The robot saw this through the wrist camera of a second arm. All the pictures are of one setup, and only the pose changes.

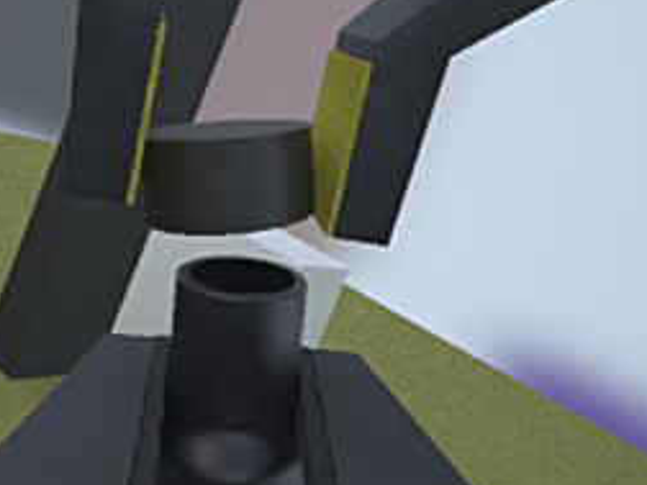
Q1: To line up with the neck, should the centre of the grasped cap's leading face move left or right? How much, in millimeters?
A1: 2.5 mm right
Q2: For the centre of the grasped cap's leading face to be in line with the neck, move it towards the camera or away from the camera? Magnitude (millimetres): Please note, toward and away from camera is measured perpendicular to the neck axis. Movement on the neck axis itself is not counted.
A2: 4.1 mm towards
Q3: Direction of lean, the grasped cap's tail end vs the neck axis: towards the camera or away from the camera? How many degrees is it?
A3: 2° away
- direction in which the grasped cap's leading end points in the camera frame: [0.06, 0.99, 0.13]
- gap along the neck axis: 7.0 mm

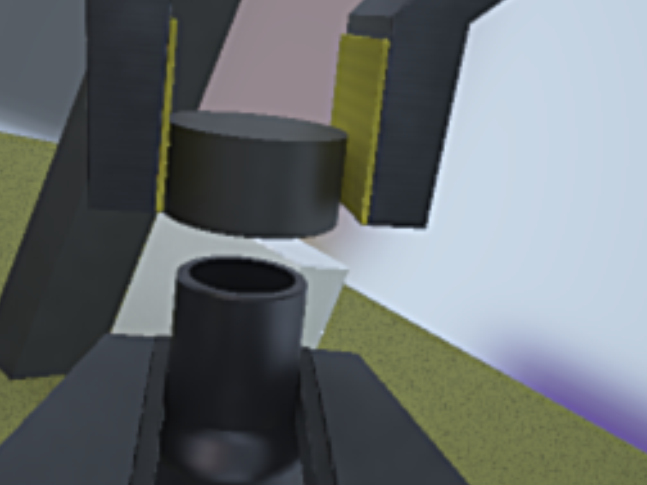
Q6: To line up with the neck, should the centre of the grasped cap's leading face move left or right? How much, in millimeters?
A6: 0.0 mm
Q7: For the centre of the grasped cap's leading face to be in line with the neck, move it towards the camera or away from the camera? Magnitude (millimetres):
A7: 0.0 mm
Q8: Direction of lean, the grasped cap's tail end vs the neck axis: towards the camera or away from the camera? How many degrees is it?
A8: 0°
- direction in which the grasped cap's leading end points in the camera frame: [-0.10, 0.98, 0.16]
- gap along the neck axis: 8.4 mm

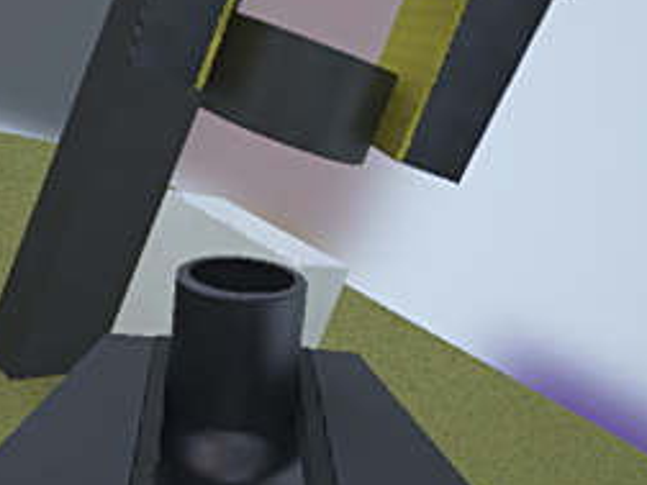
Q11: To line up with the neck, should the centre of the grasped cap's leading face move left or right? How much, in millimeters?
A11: 2.4 mm left
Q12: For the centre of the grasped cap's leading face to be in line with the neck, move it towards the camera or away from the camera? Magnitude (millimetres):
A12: 3.0 mm away
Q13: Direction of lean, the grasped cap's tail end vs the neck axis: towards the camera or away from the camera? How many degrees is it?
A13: 2° away
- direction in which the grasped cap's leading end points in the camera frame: [-0.36, 0.93, 0.12]
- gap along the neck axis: 20.3 mm

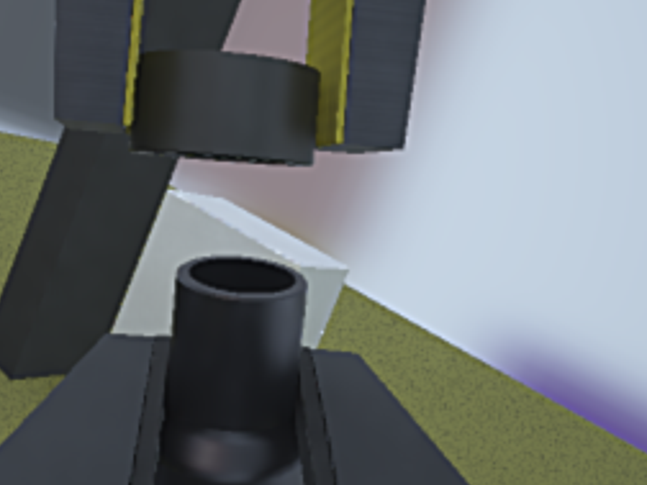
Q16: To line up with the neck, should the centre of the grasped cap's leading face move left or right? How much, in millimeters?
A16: 4.2 mm right
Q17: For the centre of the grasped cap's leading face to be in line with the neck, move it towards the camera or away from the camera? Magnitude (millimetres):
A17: 2.2 mm away
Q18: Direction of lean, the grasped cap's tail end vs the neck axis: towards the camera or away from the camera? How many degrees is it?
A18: 12° away
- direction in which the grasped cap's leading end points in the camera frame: [-0.08, 1.00, -0.05]
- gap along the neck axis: 15.8 mm

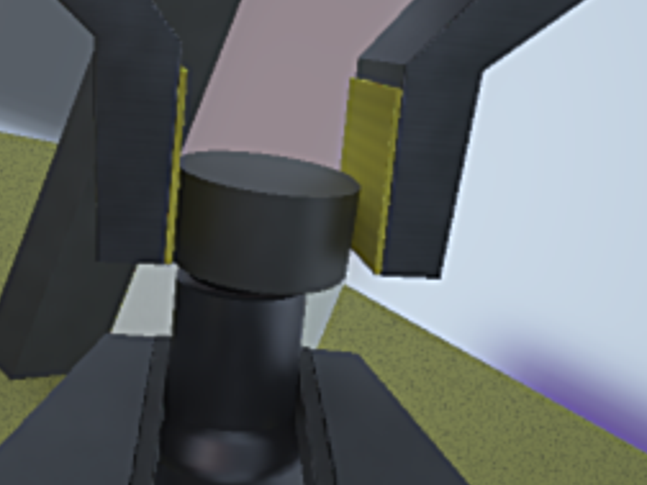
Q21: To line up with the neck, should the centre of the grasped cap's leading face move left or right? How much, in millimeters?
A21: 1.6 mm left
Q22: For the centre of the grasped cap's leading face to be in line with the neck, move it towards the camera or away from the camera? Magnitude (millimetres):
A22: 2.5 mm away
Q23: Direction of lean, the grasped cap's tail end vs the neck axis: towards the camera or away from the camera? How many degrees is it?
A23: 1° towards
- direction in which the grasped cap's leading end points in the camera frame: [-0.14, 0.98, 0.17]
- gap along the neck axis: 2.9 mm

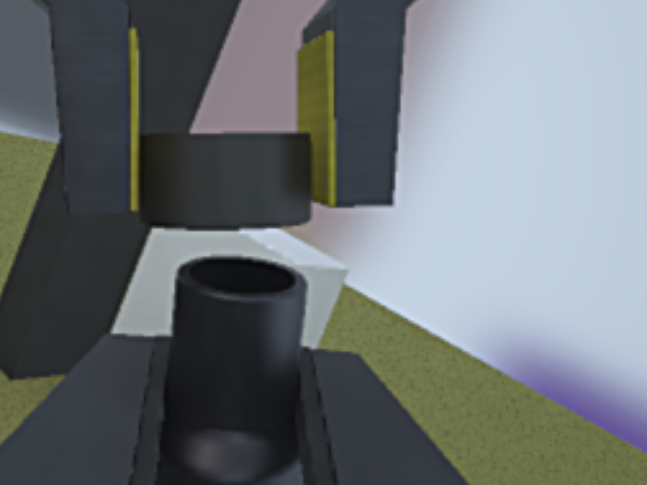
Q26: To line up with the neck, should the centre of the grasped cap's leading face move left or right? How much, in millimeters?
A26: 3.0 mm right
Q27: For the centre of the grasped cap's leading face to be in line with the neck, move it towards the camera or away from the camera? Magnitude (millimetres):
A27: 3.6 mm towards
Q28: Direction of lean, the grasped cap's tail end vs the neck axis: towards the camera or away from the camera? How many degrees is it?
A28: 9° away
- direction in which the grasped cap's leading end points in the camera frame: [0.01, 1.00, 0.00]
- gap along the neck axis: 6.2 mm

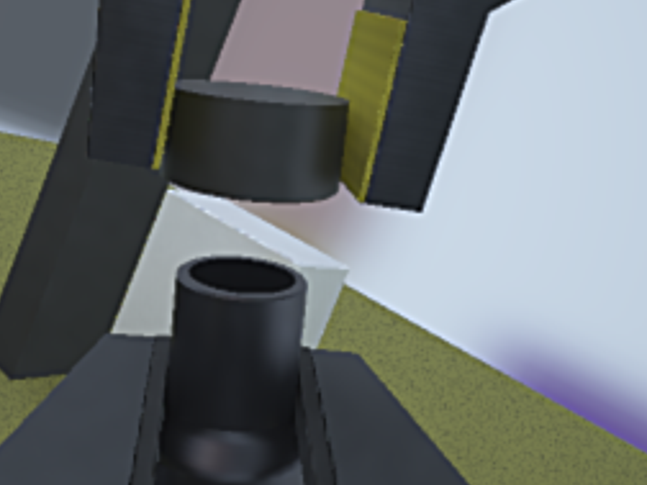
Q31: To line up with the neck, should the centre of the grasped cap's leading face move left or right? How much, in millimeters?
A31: 0.3 mm right
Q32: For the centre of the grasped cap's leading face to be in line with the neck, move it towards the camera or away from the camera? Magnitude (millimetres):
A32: 0.5 mm towards
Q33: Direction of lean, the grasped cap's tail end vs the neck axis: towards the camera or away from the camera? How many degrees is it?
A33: 0°
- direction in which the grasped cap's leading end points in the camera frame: [-0.10, 0.98, 0.16]
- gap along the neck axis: 12.7 mm
